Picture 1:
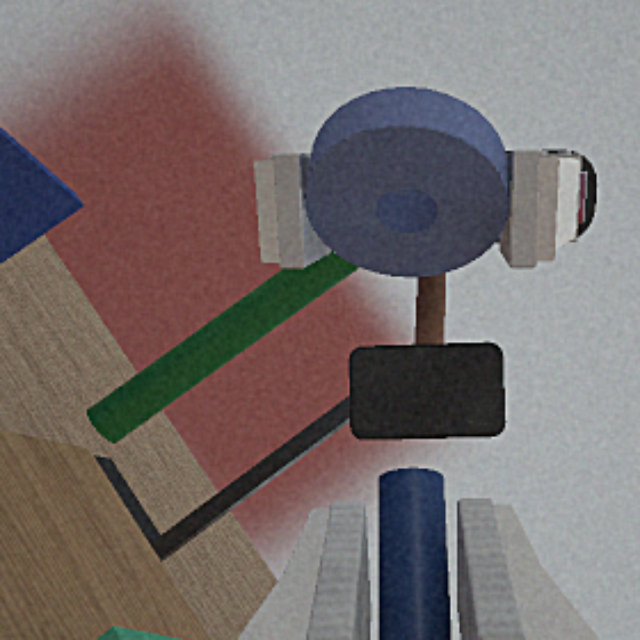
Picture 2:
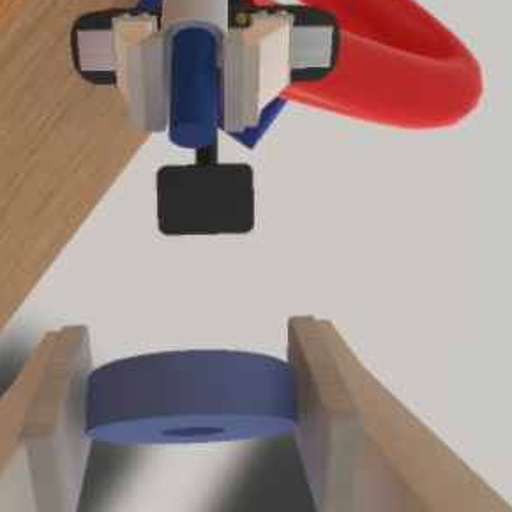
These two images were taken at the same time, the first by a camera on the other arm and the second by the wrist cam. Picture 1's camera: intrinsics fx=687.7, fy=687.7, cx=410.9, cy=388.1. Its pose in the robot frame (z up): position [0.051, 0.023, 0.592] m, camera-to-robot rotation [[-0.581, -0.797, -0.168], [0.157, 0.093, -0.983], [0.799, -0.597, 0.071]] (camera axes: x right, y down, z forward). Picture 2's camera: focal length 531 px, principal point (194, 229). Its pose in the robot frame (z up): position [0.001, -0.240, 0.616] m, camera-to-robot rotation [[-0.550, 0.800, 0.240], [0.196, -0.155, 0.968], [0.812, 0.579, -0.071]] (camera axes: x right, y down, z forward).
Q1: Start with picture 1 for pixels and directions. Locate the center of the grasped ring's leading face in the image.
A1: (406, 211)

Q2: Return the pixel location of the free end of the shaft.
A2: (410, 478)

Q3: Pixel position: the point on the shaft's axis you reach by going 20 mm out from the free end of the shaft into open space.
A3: (408, 382)

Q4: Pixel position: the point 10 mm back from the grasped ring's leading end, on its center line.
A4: (408, 179)

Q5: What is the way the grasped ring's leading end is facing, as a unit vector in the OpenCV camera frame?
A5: [-0.04, 0.86, -0.52]

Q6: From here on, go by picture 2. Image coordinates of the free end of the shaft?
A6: (192, 136)

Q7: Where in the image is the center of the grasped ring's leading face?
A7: (190, 376)

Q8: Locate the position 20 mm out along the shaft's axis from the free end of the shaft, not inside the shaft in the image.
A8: (190, 206)

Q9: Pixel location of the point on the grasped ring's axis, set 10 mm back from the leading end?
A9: (192, 423)

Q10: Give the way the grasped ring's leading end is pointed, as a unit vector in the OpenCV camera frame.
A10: [-0.04, -0.88, 0.47]

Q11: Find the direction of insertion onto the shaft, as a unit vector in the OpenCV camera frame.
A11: [0.02, -0.93, 0.37]

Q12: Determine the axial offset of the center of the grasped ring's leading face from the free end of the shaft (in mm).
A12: 60.4 mm

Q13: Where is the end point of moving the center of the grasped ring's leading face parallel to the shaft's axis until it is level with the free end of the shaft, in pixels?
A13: (195, 143)

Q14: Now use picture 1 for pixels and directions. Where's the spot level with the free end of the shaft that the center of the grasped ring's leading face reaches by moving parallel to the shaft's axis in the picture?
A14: (414, 472)

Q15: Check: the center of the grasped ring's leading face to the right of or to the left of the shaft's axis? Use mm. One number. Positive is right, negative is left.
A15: 0.6

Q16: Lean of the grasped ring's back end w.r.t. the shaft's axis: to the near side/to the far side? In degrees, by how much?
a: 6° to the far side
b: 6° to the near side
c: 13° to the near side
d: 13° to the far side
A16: a

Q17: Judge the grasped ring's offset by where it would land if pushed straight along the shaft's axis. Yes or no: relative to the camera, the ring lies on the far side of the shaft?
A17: No

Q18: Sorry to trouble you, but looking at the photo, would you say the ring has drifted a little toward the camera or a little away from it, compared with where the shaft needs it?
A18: toward

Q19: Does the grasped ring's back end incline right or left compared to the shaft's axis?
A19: right

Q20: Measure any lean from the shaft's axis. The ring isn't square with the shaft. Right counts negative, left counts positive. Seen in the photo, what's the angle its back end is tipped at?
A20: -4°

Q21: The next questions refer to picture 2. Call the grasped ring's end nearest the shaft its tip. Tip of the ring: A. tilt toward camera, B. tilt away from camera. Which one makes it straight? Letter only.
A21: A
